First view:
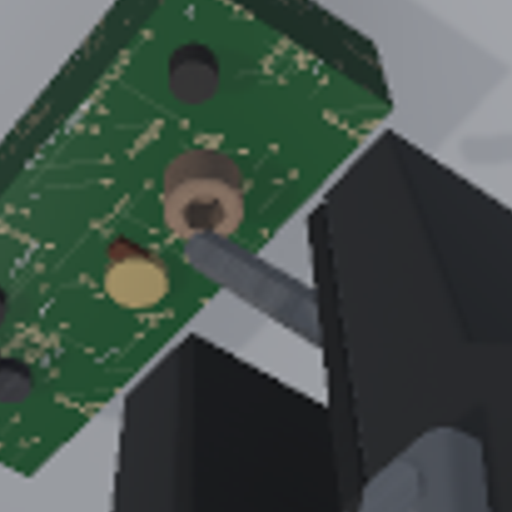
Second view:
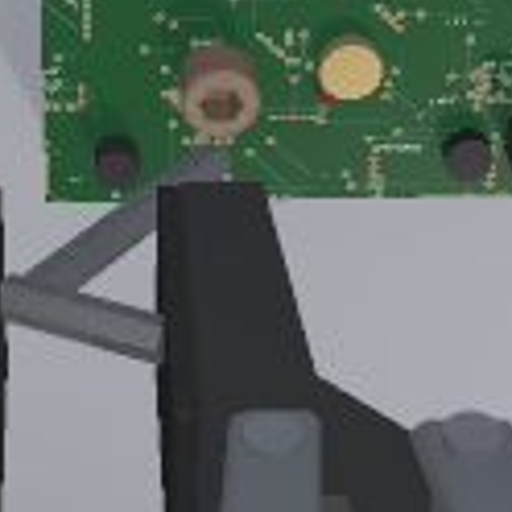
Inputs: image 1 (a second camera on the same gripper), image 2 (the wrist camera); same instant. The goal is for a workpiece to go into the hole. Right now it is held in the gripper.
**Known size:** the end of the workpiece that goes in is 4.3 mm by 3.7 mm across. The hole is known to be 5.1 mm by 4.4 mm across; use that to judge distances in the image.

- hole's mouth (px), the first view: (203, 213)
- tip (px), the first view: (201, 247)
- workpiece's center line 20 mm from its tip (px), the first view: (305, 311)
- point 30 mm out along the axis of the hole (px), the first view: (211, 406)
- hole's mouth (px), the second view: (220, 105)
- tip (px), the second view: (214, 159)
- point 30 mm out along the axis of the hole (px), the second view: (243, 266)
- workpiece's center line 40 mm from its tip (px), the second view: (26, 301)
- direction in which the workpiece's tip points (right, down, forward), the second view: [0.47, -0.28, 0.84]
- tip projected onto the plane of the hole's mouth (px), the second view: (209, 117)
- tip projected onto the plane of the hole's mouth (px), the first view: (199, 199)
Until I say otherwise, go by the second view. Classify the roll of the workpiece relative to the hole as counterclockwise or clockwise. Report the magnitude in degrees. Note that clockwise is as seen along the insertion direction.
Unclear from this view: probably between 12 deg clockwise and 17 deg counterclockwise. A closer look or another angle would help.
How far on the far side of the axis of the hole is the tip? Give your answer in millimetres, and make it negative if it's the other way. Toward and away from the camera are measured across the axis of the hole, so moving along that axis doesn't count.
1
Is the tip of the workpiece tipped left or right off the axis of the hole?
right
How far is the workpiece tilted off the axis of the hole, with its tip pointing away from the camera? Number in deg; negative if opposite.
16
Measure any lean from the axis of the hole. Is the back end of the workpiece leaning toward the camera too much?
Yes
